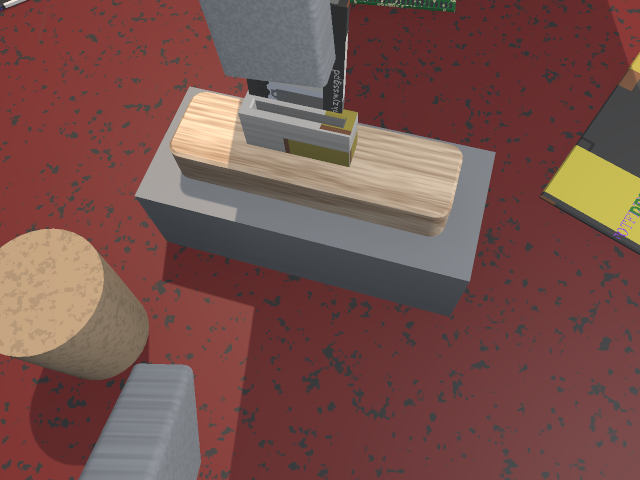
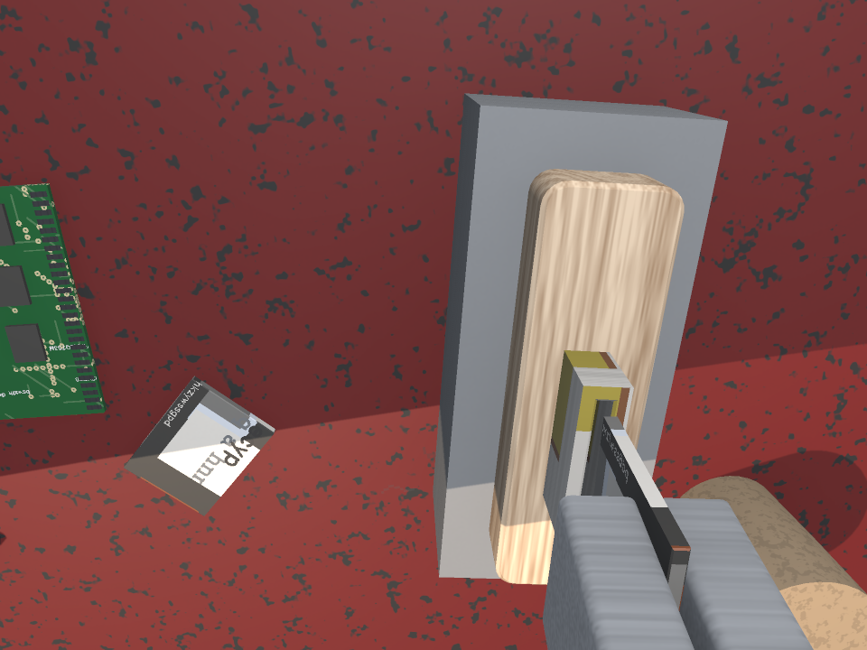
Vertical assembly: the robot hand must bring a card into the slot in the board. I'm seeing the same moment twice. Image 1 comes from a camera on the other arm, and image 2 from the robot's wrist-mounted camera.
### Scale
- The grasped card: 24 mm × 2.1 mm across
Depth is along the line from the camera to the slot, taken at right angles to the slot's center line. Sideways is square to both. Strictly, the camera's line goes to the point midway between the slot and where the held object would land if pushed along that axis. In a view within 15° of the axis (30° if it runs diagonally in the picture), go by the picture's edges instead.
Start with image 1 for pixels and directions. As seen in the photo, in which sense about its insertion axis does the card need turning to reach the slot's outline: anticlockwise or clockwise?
clockwise
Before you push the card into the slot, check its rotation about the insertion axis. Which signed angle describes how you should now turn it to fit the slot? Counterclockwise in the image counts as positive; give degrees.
-2°
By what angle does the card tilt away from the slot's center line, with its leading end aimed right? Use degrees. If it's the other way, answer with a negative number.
-3
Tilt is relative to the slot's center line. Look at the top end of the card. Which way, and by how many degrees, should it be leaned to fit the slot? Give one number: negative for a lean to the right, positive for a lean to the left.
+3°
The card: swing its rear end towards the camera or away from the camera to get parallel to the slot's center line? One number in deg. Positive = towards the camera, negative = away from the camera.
1
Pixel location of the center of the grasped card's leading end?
(296, 101)
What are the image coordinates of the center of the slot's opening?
(297, 112)
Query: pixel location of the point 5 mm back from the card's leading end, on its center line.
(295, 87)
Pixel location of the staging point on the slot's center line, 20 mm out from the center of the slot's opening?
(290, 56)
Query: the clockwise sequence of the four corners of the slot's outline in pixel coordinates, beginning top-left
(254, 98), (345, 118), (342, 126), (251, 106)
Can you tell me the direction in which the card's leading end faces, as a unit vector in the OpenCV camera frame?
[0.00, 0.45, 0.90]
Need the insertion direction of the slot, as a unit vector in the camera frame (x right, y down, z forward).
[0.05, 0.42, 0.91]
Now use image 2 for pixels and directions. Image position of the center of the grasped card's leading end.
(601, 484)
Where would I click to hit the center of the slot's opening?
(594, 468)
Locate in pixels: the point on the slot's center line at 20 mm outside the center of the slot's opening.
(631, 550)
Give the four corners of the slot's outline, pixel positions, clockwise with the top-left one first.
(597, 401), (614, 402), (591, 530), (575, 530)
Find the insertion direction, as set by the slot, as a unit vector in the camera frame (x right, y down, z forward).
[-0.03, -0.37, 0.93]
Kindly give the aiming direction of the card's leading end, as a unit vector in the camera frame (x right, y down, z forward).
[0.00, -0.33, 0.94]
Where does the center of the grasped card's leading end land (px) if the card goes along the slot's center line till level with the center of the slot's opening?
(594, 468)
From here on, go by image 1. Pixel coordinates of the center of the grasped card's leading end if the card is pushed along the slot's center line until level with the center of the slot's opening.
(297, 112)
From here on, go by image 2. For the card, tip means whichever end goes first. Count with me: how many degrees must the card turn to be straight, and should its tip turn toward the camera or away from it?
3 degrees, toward the camera.
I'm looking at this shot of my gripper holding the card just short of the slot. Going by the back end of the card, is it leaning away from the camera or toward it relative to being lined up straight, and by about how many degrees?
Toward the camera, 3°
